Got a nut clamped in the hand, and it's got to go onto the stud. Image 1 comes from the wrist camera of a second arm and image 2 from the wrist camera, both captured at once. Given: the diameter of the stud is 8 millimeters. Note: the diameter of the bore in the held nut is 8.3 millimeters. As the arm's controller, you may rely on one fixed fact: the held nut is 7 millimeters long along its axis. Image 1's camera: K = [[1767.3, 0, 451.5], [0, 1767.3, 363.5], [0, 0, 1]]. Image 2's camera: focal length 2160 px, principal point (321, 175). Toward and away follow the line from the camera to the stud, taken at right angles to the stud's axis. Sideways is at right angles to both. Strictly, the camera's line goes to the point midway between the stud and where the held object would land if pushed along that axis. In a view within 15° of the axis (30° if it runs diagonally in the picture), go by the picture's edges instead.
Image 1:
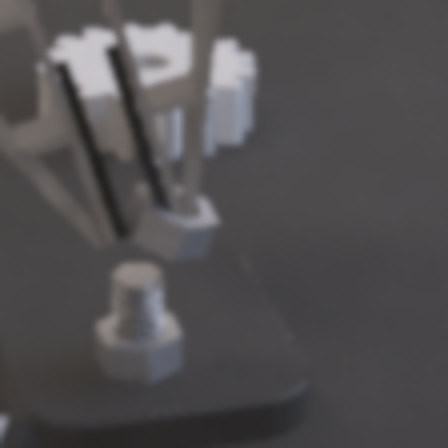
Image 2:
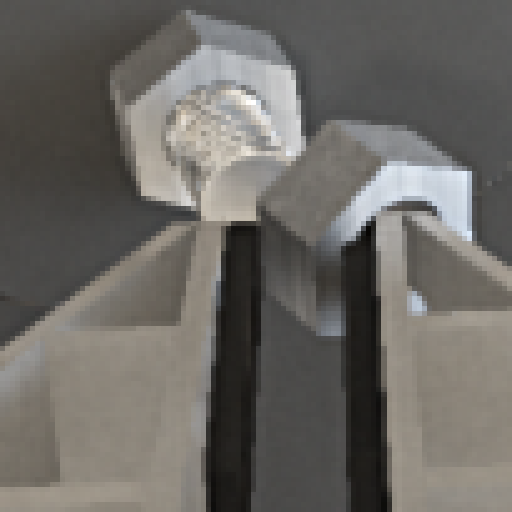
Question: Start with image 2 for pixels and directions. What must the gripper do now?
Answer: Tilt the nut's rear end 16° left and 12° towards the camera, pivoting on its leading end. Move the nut 4.7 mm left. Then push it straight on.
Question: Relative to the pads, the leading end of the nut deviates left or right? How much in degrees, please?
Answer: Hard to tell from this view: somewhere between 57° left and 1° left. A closer look or another angle would help.
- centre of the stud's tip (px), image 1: (137, 273)
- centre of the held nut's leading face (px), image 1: (163, 238)
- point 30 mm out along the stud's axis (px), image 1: (134, 103)
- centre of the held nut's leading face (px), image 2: (335, 206)
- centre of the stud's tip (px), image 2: (253, 199)
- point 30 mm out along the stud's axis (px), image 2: (381, 437)
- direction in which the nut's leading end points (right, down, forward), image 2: [-0.58, -0.44, 0.69]
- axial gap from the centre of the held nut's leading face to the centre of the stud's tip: 5.3 mm
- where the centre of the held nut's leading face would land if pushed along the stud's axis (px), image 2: (313, 171)
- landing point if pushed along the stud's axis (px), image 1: (163, 267)
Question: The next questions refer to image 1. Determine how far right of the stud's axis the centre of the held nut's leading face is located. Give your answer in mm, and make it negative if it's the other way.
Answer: 4.2
